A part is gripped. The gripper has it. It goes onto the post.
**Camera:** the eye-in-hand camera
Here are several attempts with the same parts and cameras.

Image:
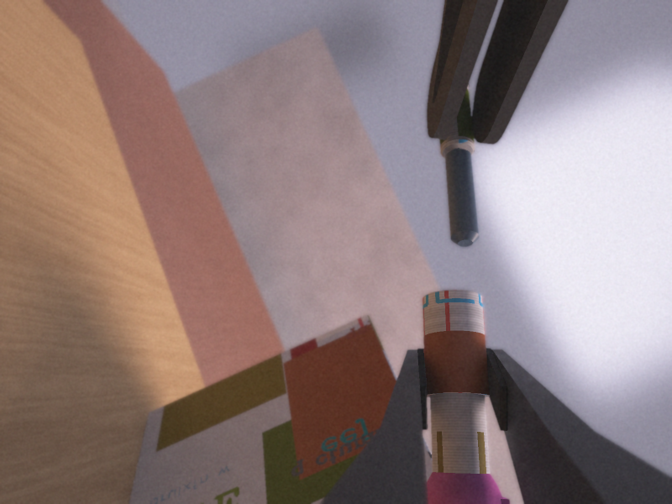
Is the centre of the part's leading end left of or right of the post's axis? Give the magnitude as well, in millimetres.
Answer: 3.7 mm left
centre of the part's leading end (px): [452, 297]
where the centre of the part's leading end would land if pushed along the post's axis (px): [448, 246]
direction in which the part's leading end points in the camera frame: [0.02, -0.94, 0.35]

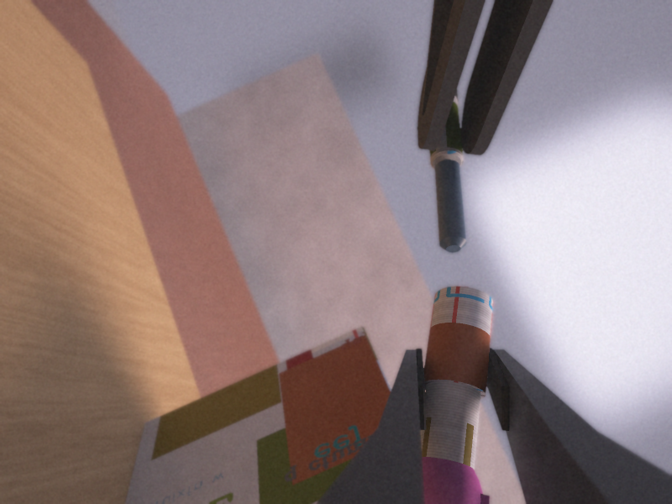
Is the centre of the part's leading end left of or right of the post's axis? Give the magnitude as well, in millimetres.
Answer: 1.4 mm right
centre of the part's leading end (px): [463, 298]
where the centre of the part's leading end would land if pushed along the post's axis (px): [459, 249]
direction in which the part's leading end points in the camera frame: [0.21, -0.85, 0.48]

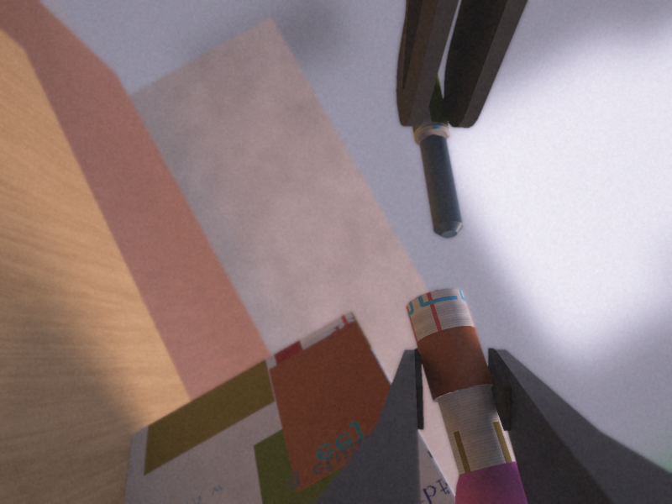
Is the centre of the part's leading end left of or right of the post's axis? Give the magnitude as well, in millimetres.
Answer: 5.5 mm left
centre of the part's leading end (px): [433, 299]
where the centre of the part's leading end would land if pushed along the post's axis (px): [426, 254]
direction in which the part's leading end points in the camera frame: [-0.21, -0.88, 0.42]

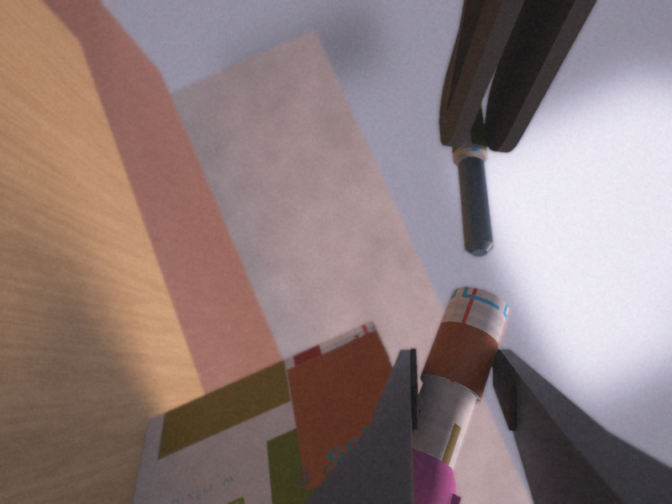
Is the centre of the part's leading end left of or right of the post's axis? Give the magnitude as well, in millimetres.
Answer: 0.8 mm left
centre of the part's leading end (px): [480, 301]
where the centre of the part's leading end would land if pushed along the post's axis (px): [476, 260]
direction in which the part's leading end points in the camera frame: [0.41, -0.82, 0.41]
